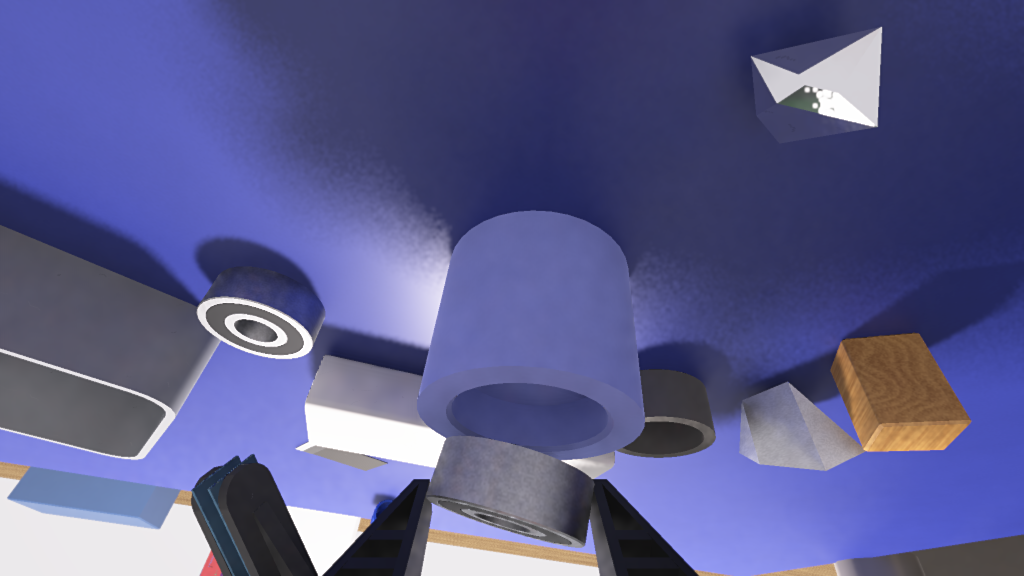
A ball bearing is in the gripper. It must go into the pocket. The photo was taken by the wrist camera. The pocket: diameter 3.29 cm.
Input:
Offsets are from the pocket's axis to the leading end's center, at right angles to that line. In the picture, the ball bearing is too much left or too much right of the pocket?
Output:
Too much left
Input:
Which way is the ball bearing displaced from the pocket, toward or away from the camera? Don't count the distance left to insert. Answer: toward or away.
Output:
away
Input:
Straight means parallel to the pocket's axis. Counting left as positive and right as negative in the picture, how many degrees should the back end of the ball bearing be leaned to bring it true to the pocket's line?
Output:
-10°
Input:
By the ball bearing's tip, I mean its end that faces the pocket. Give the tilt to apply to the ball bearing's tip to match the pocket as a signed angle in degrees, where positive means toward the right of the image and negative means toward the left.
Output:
-10°
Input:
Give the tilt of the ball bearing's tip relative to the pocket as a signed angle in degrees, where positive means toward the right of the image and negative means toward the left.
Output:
+10°
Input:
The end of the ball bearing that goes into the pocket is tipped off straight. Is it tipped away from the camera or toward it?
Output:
toward
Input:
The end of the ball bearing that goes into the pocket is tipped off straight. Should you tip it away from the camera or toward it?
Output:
away
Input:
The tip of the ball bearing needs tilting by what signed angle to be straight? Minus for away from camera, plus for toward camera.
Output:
-6°
